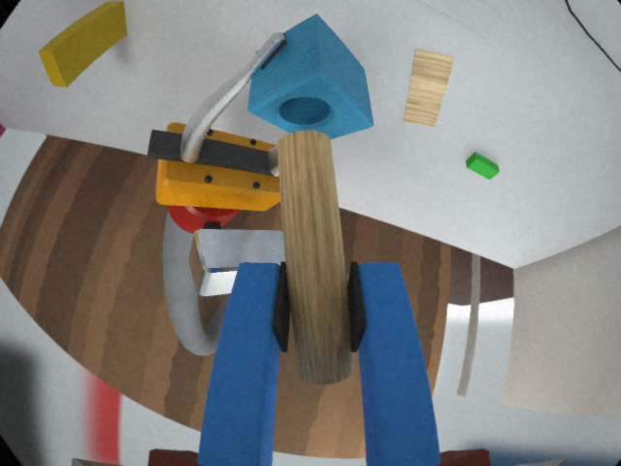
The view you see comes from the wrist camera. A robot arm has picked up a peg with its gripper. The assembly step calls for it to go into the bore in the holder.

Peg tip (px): (304, 143)
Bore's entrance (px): (304, 114)
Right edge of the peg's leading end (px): (330, 142)
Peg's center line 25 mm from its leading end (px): (310, 214)
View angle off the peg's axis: 62.7°
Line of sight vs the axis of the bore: 55.9°
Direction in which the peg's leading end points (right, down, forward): [-0.10, -0.99, 0.10]
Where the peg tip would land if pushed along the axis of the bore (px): (303, 110)
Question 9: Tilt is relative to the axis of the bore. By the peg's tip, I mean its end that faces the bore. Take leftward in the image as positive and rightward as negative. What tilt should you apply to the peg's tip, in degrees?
-3.7°
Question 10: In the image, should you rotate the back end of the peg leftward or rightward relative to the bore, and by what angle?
Leftward, 3.7°
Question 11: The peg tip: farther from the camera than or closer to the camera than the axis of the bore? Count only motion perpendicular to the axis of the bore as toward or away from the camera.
Closer
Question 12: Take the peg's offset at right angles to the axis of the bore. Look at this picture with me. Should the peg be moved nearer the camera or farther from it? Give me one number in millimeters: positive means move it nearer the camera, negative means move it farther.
-2.8 mm
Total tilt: 3.7°
